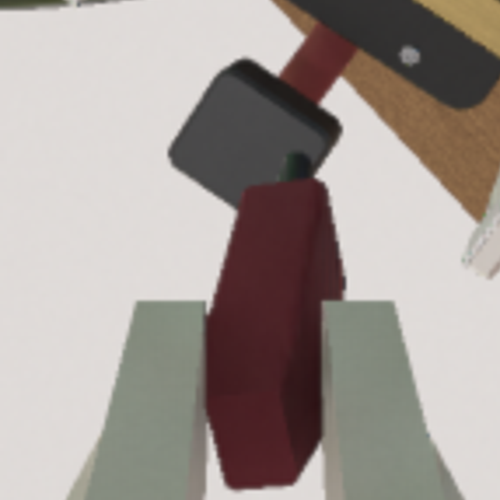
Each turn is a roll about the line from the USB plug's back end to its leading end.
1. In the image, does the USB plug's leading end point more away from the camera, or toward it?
Away
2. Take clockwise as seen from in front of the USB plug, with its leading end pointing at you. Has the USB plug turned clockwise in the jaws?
Yes
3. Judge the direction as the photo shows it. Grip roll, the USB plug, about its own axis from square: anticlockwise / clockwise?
Anticlockwise
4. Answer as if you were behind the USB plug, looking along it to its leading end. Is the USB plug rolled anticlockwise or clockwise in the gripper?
Anticlockwise
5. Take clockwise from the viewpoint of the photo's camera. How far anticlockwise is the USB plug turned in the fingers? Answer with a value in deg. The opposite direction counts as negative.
11
